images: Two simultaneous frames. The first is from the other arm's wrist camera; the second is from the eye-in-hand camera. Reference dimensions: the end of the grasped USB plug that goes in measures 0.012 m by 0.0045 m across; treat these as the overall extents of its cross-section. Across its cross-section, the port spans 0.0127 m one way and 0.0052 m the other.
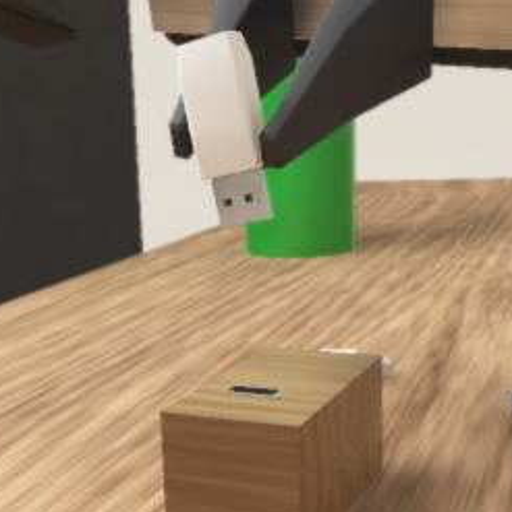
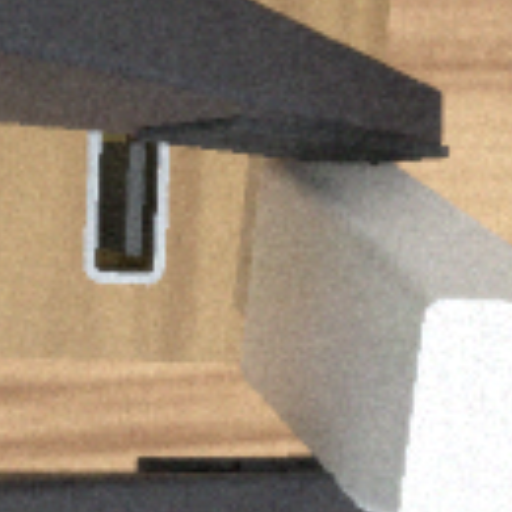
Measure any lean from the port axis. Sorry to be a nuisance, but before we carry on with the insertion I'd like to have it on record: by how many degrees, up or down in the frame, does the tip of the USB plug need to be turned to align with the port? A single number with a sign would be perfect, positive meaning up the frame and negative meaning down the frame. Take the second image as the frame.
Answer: -10.9°
